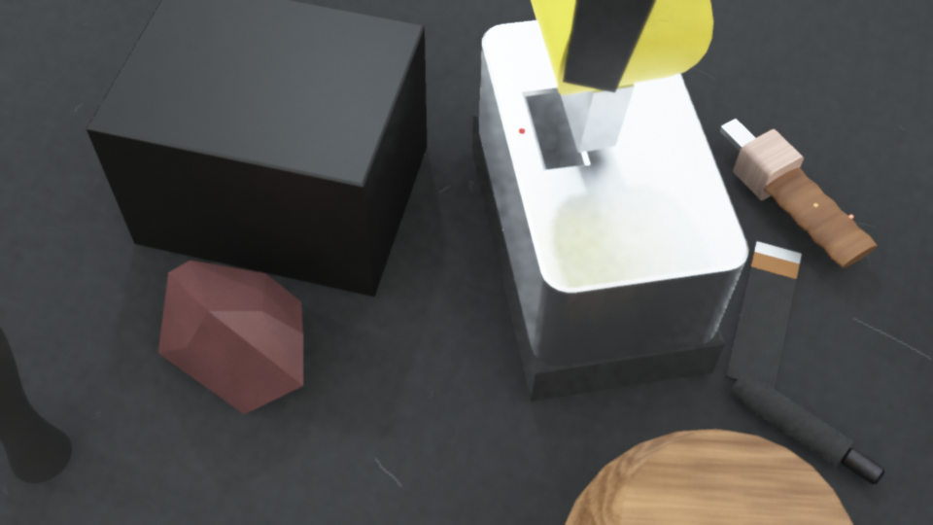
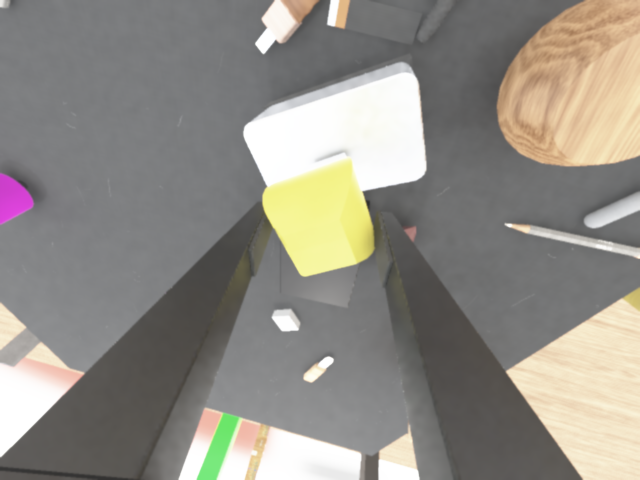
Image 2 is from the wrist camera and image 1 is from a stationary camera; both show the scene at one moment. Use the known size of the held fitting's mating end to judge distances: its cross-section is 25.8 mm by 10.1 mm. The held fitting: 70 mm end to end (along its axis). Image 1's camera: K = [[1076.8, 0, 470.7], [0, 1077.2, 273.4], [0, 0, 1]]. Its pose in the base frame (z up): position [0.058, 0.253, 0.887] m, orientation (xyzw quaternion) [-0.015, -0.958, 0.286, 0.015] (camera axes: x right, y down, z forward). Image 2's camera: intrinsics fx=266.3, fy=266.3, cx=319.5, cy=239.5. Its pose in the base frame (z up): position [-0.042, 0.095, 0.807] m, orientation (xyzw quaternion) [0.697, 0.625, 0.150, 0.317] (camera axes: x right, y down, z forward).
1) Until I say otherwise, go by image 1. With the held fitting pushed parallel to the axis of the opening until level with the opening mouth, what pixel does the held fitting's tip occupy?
[581, 124]

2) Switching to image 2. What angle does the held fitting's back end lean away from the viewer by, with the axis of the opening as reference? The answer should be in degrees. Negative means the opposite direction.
-5

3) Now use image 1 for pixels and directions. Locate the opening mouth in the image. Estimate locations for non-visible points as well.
[554, 127]

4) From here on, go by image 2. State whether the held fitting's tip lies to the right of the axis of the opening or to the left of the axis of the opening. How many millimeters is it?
Left, 4 mm

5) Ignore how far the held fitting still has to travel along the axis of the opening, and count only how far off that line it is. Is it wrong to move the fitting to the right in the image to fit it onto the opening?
No

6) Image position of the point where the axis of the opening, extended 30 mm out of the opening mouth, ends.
[320, 203]

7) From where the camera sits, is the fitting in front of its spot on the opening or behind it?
in front

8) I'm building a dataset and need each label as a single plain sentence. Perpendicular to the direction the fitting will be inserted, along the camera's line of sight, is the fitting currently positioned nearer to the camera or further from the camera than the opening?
It is positioned nearer to the camera.

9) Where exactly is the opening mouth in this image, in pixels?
[330, 176]

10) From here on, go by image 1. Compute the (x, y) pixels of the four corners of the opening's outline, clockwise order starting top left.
[525, 93], [563, 89], [585, 162], [546, 167]

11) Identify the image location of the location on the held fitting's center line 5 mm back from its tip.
[586, 100]

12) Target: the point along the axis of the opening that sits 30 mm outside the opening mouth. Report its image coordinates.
[565, 46]

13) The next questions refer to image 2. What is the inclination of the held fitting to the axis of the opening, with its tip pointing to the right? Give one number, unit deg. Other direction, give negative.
-7

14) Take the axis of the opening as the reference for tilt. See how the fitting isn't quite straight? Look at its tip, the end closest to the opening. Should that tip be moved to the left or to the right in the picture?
Right

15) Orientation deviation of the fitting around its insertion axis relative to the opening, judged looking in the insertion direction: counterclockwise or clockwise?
counterclockwise

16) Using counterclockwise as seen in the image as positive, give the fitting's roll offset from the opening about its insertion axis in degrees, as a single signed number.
3

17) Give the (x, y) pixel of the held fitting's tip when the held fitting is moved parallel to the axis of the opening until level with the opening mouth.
[326, 164]

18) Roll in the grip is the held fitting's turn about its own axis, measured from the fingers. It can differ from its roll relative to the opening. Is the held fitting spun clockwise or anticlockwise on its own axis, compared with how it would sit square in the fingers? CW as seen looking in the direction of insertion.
Anticlockwise

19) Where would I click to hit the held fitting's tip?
[325, 168]

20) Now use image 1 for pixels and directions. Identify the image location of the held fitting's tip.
[583, 110]

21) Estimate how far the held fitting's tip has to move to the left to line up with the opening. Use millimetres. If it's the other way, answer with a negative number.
7
